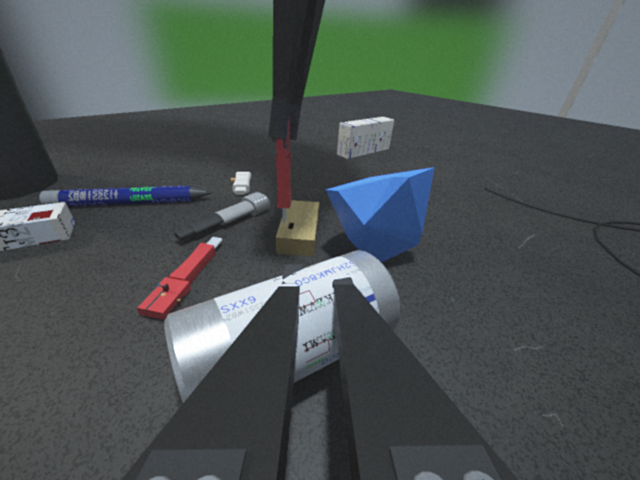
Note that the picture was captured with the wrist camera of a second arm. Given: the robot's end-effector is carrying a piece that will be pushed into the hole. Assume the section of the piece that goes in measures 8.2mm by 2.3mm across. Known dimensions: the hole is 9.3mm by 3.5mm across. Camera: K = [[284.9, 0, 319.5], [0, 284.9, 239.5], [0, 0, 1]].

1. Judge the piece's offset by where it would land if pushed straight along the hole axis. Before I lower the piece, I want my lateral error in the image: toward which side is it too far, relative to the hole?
The left.
